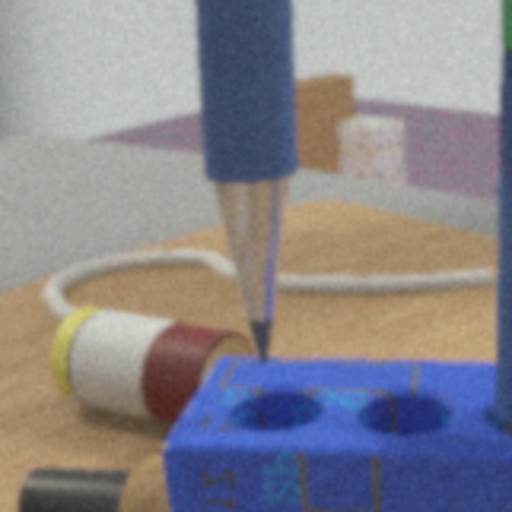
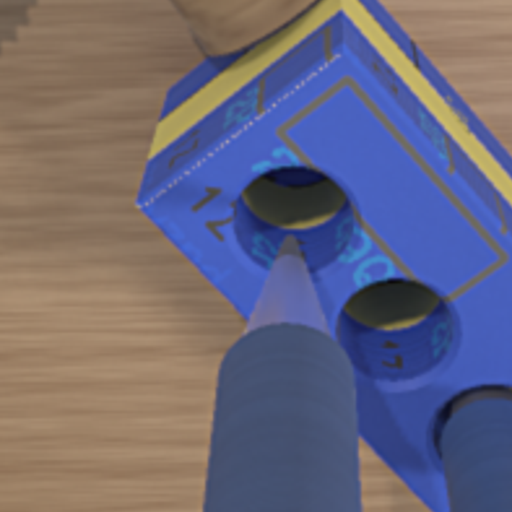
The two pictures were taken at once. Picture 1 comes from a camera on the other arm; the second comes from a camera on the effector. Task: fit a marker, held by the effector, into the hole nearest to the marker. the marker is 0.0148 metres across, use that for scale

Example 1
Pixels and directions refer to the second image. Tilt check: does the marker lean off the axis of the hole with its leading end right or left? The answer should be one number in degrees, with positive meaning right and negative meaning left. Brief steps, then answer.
Leading end at (290, 239)
50 mm back along its center line: (283, 486)
If it were straight, that would be at (280, 485)
The difference has a component of 3.1 px right
At about 10.47 px/mm, that's 3.1 / 10.47 = 0.3 mm
Its rear end leans asin(0.3 / 50) = 0° that way
Answer: 0
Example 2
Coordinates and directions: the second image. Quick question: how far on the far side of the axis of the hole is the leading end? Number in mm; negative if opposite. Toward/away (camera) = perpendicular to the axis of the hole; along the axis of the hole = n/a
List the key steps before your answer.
The second image: leading end at (290, 239), hole at (293, 224)
The first image: leading end at (263, 361), hole at (275, 406)
Let g be the gap along the axis, d the offset away from the second image's camera, and s the offset to the right in the second image
s ≈ -0.3 mm
In the second image it looks 2.0 mm out along the axis: 0.45 g + 0.89 d = 2.0
In the first image it looks 7.7 mm out along the axis: 0.9 g - 0.35 d + 0.24 s = 7.7
Solving: g = 7.9 mm, d = -1.8 mm
Answer: -1.8
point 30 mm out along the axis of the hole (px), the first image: (262, 237)
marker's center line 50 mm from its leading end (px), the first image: (246, 64)
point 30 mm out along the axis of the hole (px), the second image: (288, 344)
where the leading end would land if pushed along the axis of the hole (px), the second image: (291, 212)
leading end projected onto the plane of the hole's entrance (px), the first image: (267, 404)
